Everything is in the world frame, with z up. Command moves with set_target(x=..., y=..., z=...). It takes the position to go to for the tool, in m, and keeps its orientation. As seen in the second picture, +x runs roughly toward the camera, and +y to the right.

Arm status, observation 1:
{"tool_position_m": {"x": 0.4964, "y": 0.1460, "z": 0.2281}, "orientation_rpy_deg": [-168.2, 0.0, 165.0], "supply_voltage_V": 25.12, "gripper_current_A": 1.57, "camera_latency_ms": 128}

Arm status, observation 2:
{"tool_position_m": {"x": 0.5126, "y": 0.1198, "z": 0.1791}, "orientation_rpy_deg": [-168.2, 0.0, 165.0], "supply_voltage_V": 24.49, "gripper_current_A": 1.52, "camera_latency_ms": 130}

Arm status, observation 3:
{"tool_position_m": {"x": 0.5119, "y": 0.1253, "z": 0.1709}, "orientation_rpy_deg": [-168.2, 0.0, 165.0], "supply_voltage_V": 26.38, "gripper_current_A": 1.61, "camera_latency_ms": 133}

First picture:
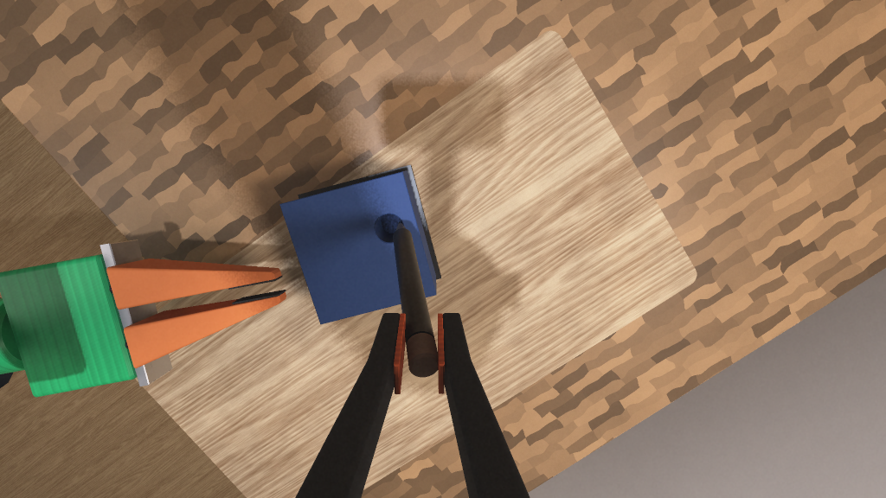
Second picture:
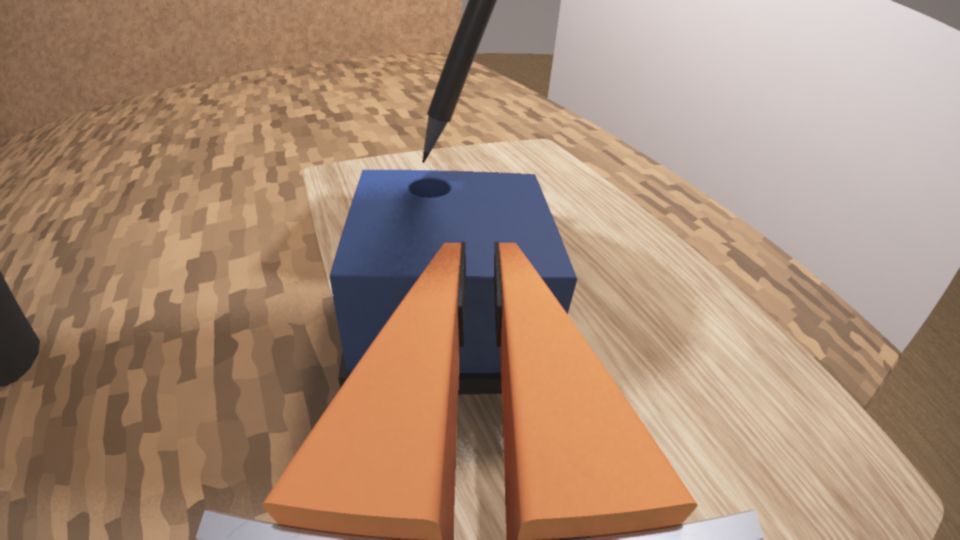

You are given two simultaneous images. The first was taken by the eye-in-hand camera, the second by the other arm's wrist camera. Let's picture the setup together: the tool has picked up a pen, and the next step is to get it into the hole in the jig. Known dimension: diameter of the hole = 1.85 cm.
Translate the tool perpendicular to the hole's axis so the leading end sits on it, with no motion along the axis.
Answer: set_target(x=0.5204, y=0.1285, z=0.1709)
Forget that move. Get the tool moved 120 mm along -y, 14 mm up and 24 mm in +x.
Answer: set_target(x=0.5359, y=0.0053, z=0.1849)
